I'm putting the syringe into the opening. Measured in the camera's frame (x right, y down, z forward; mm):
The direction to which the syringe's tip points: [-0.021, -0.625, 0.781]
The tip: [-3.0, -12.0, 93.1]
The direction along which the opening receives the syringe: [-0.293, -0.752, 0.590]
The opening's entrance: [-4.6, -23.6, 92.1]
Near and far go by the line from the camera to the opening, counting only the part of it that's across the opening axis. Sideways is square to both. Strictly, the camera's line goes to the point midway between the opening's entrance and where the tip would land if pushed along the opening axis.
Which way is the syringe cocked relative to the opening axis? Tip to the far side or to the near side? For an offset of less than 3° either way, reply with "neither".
Far side

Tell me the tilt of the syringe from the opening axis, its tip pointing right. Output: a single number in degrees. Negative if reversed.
11

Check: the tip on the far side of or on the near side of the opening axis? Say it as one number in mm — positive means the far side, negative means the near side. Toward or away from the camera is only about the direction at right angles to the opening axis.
7

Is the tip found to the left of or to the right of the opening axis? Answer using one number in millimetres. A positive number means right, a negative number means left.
-3
